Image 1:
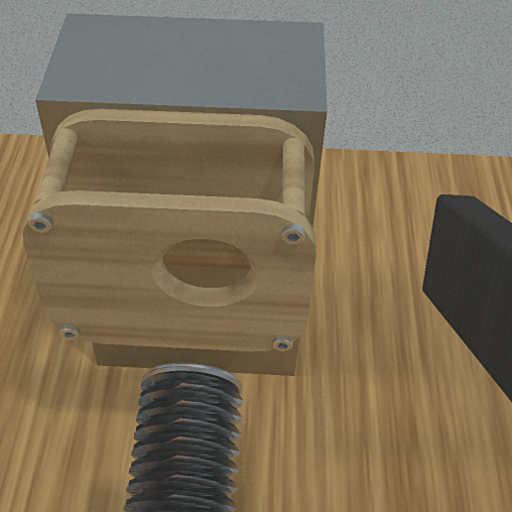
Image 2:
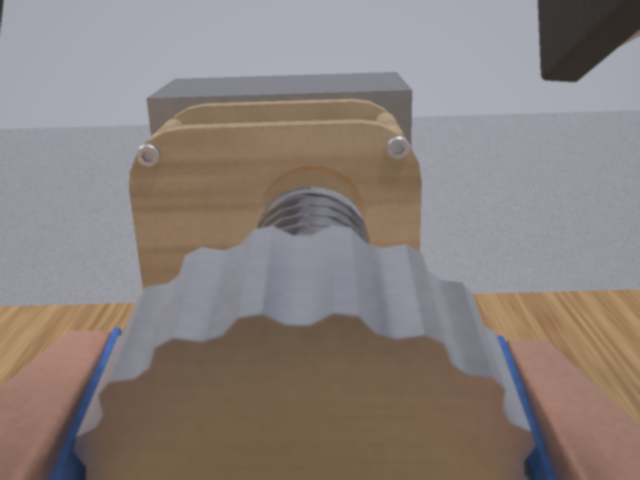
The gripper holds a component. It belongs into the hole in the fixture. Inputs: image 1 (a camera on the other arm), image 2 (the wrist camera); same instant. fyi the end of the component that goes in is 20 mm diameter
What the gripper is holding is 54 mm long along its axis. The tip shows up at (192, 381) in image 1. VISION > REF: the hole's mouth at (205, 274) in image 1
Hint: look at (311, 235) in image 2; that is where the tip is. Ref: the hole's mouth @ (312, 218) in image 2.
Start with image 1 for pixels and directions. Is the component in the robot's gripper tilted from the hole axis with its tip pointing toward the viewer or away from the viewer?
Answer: Toward
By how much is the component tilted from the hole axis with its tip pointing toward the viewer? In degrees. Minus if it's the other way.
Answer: 9
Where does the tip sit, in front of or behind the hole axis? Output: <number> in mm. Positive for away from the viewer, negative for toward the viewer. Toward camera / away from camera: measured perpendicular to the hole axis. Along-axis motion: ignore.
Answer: -8.4
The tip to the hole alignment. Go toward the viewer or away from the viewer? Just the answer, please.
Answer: Away
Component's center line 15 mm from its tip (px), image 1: (184, 460)
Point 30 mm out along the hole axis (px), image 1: (193, 391)
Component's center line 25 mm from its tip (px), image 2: (309, 323)
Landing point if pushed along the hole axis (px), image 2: (313, 182)
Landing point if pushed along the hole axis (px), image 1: (206, 250)
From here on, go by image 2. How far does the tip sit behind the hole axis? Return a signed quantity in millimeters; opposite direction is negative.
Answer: -8.4
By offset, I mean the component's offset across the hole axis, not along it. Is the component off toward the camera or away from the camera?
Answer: toward the camera
